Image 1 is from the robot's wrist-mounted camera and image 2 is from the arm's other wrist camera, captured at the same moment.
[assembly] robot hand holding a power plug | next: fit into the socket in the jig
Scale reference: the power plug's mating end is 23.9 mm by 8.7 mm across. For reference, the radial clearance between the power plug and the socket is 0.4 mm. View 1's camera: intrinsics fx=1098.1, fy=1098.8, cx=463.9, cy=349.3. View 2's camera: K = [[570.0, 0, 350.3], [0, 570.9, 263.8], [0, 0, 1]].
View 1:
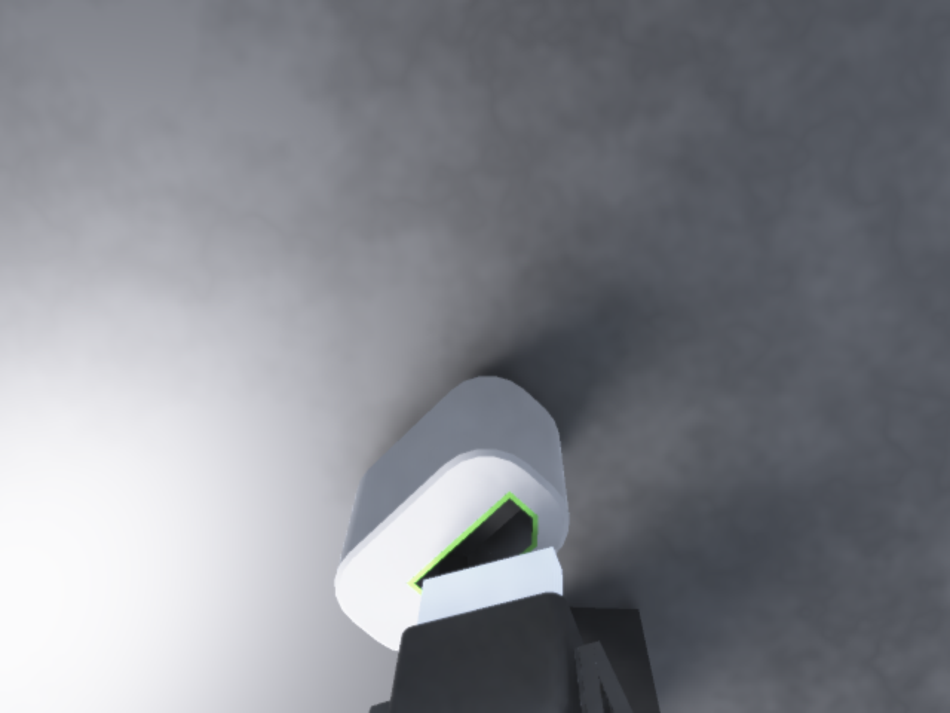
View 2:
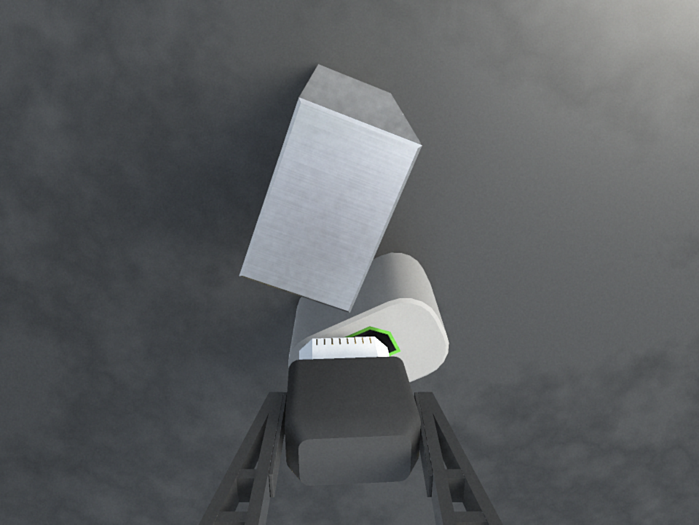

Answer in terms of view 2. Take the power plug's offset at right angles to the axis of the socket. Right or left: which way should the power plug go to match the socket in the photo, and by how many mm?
Right, 2 mm
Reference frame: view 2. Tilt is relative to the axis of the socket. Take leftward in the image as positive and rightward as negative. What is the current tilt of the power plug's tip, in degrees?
3°
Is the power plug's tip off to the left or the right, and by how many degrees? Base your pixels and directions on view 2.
The left, 3°
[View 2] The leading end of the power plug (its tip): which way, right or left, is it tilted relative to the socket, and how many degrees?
Left, 3°
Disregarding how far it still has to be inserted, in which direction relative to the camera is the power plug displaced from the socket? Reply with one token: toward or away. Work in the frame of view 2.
toward
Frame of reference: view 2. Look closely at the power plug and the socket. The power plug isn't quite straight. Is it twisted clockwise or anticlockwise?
clockwise
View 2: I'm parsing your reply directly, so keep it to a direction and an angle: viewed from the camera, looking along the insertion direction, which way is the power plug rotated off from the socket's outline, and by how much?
clockwise 26°
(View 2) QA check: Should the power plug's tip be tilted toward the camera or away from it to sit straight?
The tip should be tilted 3° toward the camera.
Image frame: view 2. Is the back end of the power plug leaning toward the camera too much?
Yes
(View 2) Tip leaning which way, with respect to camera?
Away from the camera.
